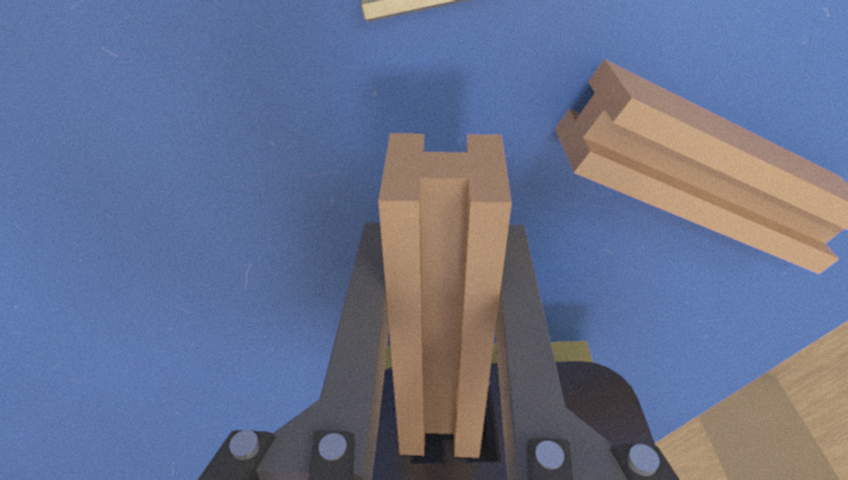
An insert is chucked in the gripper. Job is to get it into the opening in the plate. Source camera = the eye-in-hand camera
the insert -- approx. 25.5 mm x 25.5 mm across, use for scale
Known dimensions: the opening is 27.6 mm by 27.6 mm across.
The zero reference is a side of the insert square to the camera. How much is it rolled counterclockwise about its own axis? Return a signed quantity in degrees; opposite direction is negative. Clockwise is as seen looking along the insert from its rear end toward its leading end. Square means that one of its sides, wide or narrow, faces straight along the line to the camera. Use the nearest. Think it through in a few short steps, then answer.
Across its leading end, its midline runs from (402, 418) to (477, 420)
Square to the camera, that would run from (402, 418) to (477, 421)
So it's rolled about 0°
Final answer: 0

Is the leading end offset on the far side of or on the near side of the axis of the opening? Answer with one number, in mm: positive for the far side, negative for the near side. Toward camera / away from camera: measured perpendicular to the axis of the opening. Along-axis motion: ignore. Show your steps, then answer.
Leading end at (439, 419), opening at (452, 420)
Gap along the axis ≈ 1.2 mm
Pushed straight in, it lands at (439, 421)
Its miss has a component of 1.3 px to the near side
Scale that way ≈ 2.69 px/mm
Offset = 1.3 / 2.69 = 0.5 mm
Final answer: -0.5

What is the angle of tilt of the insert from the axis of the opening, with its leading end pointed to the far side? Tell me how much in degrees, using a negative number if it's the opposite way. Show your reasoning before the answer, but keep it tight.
If it were straight, the insert would be seen about 30° from end-on
It's seen about 30° from end-on
Its rear end leans 30 - 30 = 0°
Final answer: 0

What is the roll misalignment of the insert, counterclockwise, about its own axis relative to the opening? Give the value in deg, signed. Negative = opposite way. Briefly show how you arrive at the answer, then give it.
Across its leading end, its midline runs from (402, 418) to (477, 420)
Matched to the opening, that would run from (402, 420) to (477, 418)
So it's rolled about 4° clockwise
Final answer: -4

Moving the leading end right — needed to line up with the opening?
Yes

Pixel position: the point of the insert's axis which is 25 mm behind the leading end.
(440, 377)

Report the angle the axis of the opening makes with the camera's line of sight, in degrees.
30
